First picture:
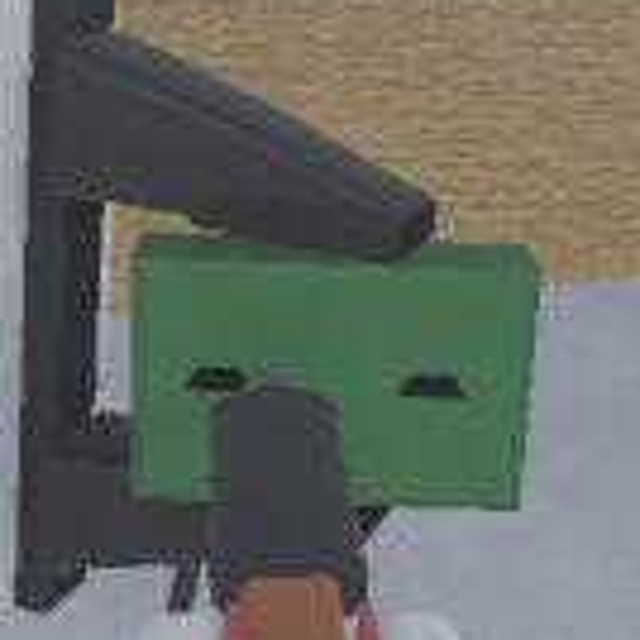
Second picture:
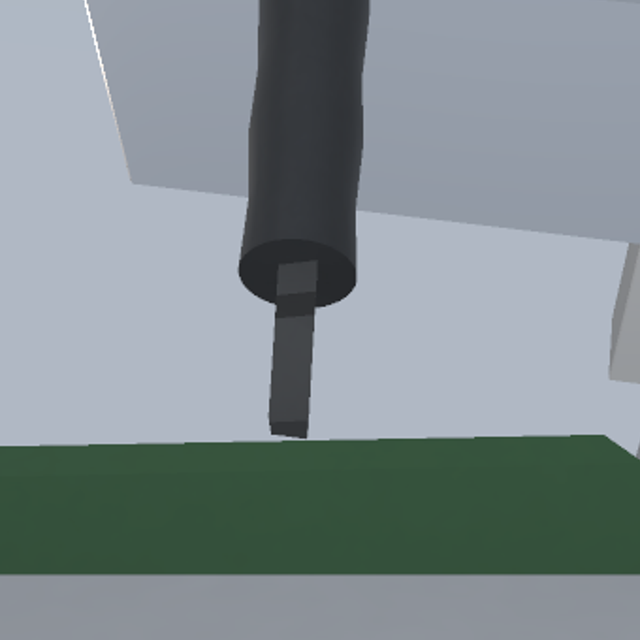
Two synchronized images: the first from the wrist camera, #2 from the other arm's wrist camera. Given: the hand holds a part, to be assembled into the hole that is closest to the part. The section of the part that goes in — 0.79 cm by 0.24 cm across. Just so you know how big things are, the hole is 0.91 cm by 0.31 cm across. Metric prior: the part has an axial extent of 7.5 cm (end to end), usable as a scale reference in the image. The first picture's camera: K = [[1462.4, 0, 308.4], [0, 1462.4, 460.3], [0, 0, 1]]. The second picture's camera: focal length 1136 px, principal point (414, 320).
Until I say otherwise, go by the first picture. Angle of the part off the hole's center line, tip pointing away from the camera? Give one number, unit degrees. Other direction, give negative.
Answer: -3
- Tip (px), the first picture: (270, 385)
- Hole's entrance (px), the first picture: (218, 379)
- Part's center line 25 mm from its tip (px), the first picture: (278, 470)
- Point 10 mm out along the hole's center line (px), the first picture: (214, 405)
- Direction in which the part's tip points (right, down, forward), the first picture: [-0.06, -0.42, 0.90]
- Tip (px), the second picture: (288, 429)
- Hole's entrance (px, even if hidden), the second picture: (286, 456)
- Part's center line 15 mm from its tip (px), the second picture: (302, 203)
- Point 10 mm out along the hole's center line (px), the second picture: (285, 283)
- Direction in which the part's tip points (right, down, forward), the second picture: [-0.03, 0.97, -0.25]
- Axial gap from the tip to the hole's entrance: 2.2 mm
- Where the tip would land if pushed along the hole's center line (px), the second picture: (288, 464)
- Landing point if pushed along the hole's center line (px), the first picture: (270, 379)
